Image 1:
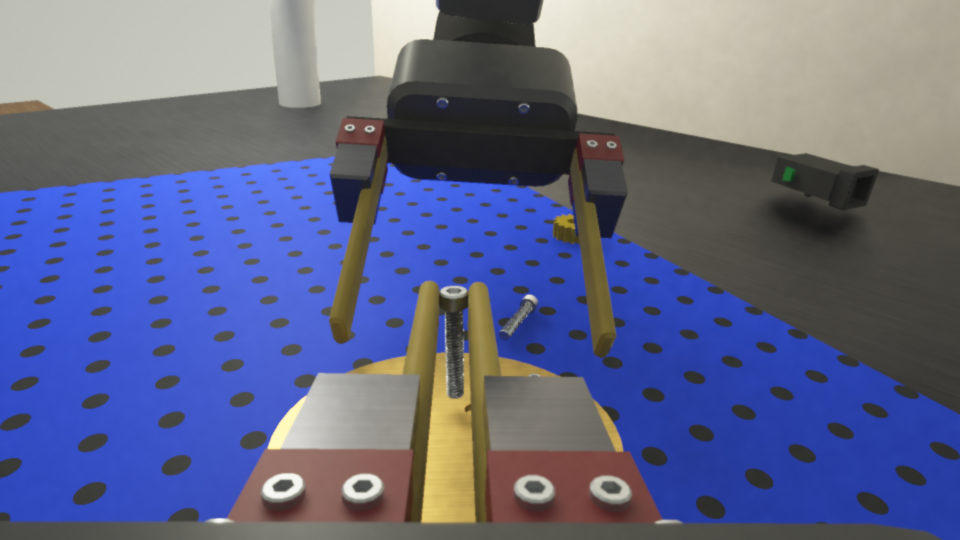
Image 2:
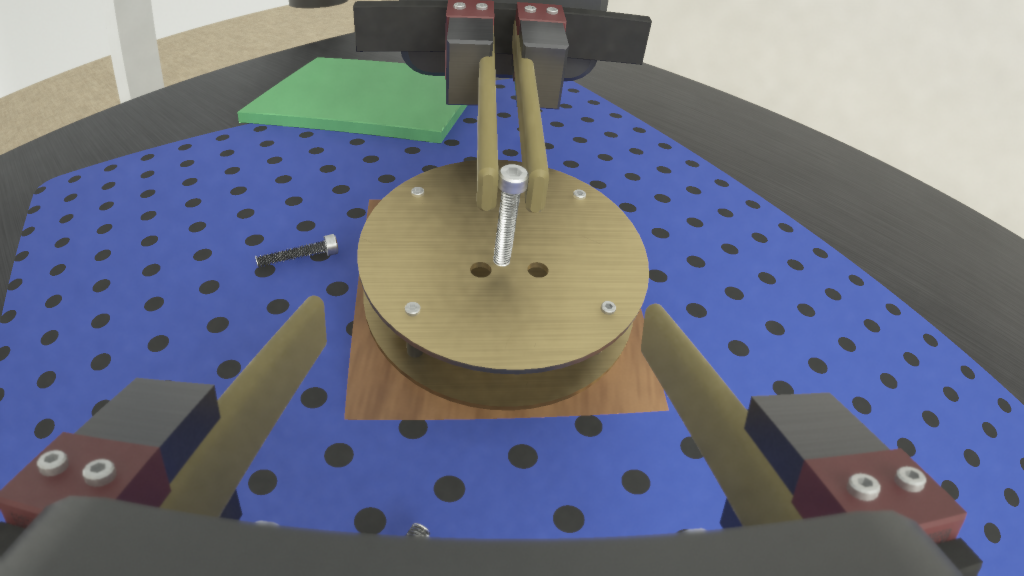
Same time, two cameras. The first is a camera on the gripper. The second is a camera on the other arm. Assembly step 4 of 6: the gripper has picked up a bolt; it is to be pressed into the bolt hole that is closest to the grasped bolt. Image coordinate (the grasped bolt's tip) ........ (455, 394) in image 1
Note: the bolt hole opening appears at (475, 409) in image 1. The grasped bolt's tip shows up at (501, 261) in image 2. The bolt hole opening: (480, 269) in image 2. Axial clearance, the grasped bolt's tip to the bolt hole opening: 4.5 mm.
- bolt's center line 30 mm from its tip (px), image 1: (453, 295)

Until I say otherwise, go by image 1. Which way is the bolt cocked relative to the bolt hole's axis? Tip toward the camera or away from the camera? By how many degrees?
away, 2 degrees

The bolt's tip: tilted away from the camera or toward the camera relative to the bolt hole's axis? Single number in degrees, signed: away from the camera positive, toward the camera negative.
2
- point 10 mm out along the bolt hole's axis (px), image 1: (476, 377)
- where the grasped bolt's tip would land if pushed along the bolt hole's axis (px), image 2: (500, 271)
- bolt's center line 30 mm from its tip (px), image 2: (513, 176)
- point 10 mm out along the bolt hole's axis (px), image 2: (482, 245)
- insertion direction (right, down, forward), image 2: [-0.09, 0.66, 0.74]
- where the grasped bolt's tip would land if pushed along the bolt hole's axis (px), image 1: (455, 408)
